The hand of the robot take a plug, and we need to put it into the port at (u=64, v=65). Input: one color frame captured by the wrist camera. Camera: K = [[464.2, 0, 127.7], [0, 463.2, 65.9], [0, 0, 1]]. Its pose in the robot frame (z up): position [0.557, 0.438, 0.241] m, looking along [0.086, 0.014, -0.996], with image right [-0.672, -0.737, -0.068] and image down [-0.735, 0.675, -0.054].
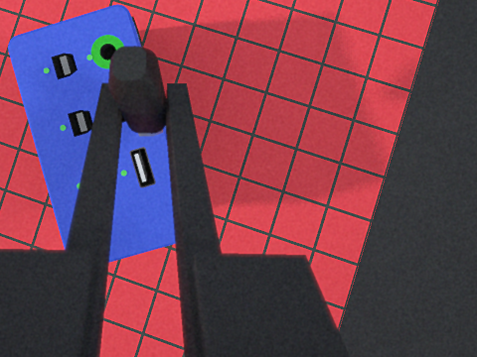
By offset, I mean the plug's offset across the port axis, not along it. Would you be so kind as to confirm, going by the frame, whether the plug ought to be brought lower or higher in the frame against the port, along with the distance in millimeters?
Higher, 19.3 mm
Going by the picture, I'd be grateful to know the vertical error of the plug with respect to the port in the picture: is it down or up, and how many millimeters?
Down, 19.3 mm
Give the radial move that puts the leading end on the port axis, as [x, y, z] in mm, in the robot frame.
[34.5, 9.3, 0.0]
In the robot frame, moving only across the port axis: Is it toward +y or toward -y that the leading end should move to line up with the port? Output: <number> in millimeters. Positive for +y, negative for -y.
9.3
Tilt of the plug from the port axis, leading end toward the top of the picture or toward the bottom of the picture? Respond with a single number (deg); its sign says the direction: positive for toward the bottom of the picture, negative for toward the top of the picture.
20
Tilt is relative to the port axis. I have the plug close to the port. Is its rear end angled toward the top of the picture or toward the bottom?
Top
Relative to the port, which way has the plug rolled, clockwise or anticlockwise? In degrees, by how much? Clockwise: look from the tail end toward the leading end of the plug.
17° clockwise
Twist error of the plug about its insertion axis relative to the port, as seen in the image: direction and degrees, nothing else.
clockwise 17°
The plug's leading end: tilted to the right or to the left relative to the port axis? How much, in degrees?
5° right
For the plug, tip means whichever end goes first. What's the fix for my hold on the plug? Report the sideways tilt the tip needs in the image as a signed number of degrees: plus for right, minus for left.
-5°
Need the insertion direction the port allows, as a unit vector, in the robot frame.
[0.00, 0.00, -1.00]
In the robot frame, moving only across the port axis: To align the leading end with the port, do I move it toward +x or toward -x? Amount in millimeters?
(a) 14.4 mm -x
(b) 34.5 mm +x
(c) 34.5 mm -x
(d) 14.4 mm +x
b
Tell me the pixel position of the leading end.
(151, 123)
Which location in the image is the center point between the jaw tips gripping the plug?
(143, 104)
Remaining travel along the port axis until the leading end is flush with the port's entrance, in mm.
Hard to tell when looking along the axis: about 0 to 16 mm. A side view would help.
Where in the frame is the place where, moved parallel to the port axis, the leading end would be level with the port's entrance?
(152, 121)
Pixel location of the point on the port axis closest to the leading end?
(56, 62)
